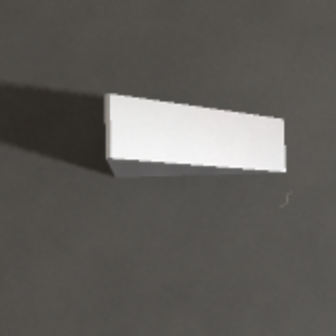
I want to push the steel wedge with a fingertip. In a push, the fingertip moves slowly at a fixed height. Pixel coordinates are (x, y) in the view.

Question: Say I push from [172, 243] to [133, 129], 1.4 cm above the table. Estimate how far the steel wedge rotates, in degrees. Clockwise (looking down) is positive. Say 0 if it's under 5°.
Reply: 32
